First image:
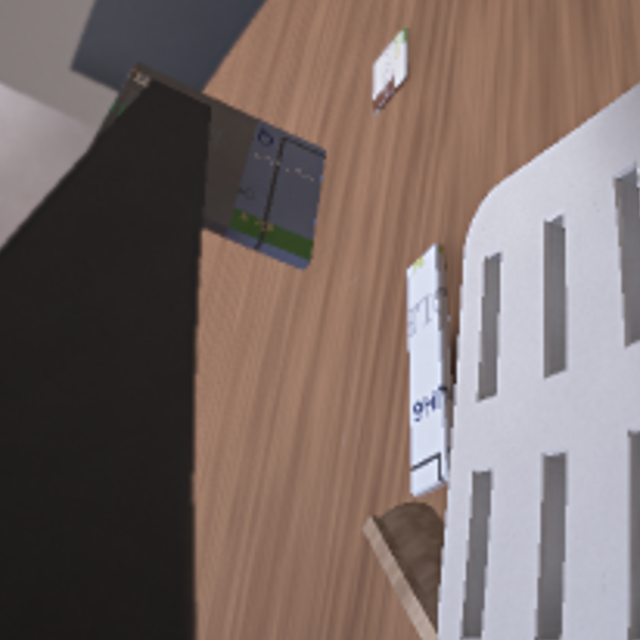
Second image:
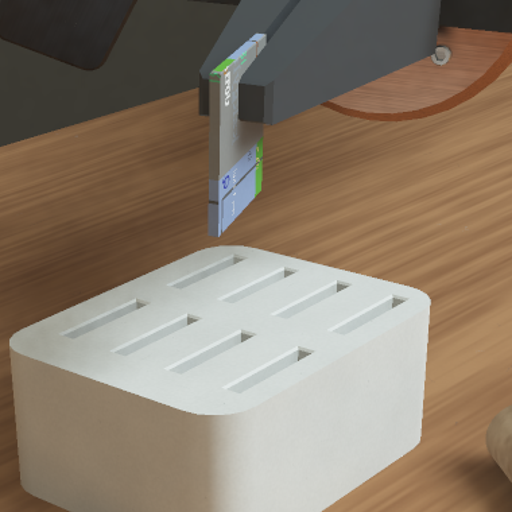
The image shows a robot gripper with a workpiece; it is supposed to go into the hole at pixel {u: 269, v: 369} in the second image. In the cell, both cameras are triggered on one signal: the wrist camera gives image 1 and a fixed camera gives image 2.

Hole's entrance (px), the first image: x=490, y=321
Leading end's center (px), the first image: x=316, y=205
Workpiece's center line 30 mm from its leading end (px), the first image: x=122, y=117
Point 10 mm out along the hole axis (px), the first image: x=439, y=305
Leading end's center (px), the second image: x=235, y=213
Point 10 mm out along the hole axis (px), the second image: x=270, y=324
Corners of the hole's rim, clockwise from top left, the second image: x=225, y=387, x=298, y=347, x=312, y=351, x=239, y=392
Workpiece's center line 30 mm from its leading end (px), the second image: x=238, y=63
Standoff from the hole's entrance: 0.0348 m
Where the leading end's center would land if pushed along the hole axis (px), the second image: x=235, y=373
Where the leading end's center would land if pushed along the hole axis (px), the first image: x=508, y=280
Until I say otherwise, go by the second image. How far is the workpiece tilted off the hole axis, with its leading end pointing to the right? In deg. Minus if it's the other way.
-1
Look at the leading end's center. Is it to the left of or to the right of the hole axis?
Left
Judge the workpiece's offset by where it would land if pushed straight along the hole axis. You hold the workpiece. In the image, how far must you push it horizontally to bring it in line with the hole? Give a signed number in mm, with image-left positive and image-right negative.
-7.1 mm
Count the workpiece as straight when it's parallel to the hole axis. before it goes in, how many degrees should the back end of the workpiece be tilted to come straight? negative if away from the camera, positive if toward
-6°
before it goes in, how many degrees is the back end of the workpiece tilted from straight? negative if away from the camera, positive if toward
+6°
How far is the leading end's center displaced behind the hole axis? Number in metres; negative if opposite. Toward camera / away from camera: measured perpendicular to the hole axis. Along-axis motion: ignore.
-0.0021
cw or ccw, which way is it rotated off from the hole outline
ccw
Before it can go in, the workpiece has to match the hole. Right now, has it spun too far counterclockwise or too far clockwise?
counterclockwise
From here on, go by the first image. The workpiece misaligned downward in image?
No
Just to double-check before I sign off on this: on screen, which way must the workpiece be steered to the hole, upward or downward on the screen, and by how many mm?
Downward, 7.4 mm
